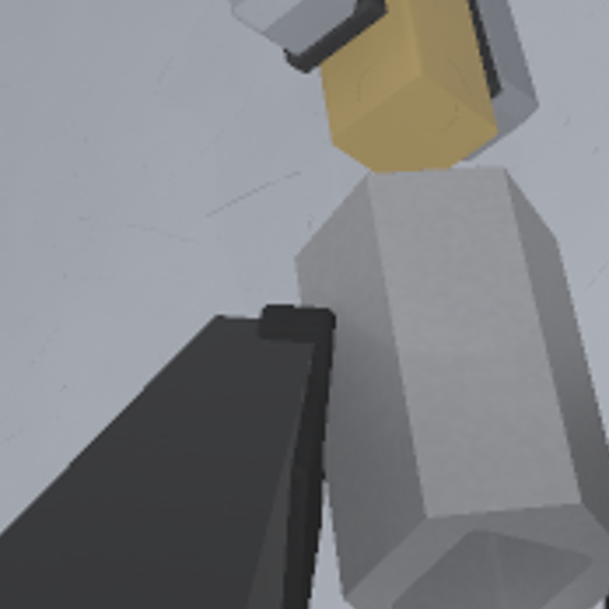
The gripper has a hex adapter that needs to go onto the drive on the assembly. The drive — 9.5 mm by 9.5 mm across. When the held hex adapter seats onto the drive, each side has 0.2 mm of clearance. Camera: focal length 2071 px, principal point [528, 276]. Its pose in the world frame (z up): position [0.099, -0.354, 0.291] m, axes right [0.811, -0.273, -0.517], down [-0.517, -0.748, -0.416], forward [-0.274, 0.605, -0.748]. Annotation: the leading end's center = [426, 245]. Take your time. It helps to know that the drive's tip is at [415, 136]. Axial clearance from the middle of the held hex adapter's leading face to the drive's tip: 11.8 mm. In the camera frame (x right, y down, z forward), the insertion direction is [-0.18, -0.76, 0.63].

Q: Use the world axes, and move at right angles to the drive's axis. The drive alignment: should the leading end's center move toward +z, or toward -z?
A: -z
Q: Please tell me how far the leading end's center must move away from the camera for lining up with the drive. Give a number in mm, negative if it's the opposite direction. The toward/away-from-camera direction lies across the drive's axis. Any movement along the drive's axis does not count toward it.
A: 1.1
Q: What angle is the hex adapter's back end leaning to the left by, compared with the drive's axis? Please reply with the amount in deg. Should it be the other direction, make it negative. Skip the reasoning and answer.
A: 0
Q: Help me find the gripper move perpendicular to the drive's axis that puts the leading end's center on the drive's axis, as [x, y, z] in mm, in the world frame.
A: [0.1, -0.1, -1.3]
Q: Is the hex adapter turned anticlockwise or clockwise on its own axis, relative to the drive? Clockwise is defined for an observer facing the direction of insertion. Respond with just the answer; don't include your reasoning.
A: anticlockwise
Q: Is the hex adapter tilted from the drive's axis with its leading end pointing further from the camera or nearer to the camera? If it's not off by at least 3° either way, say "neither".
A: neither
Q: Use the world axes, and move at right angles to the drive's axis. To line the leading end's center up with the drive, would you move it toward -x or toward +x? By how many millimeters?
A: +x, 0.1 mm
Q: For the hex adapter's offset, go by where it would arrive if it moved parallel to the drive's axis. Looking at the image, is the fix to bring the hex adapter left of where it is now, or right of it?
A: The fix is to bring it right.
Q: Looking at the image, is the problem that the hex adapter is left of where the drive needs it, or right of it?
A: It's left of it.
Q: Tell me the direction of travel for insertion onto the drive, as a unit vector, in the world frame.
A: [0.08, 1.00, -0.06]
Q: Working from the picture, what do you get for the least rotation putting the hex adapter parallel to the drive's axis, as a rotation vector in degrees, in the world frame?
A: [0, 0, 0]
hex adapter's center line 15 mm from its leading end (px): [459, 411]
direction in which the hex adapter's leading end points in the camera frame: [-0.18, -0.76, 0.63]
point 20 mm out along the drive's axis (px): [456, 340]
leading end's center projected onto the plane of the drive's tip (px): [403, 128]
